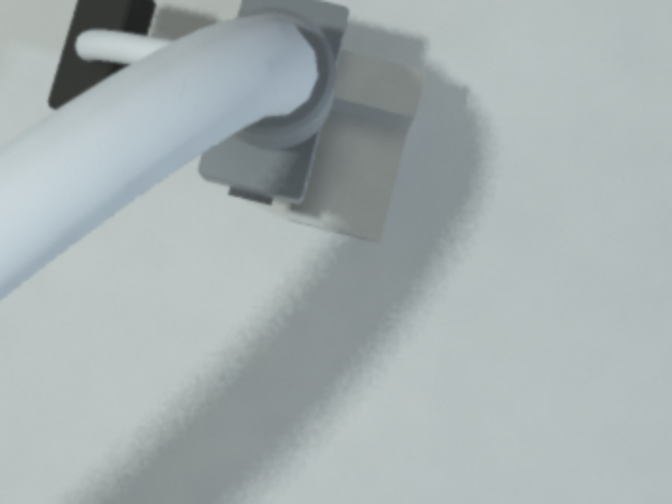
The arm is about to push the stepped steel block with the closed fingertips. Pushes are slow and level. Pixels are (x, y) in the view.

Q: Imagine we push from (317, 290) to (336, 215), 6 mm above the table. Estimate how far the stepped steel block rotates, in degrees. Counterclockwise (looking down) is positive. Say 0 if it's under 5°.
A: 0
